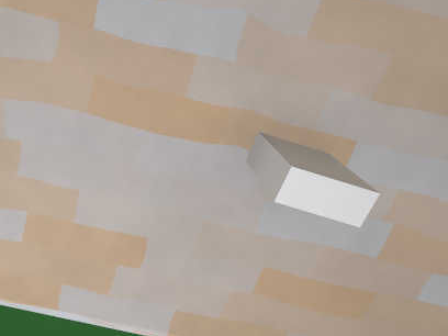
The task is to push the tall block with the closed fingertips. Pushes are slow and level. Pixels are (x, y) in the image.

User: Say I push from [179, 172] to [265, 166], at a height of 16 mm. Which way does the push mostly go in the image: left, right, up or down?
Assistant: right

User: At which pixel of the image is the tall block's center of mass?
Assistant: [304, 175]

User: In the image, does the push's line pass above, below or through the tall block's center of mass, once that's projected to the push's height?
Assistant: Through it

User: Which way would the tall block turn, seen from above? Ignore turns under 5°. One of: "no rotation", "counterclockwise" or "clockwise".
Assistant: no rotation
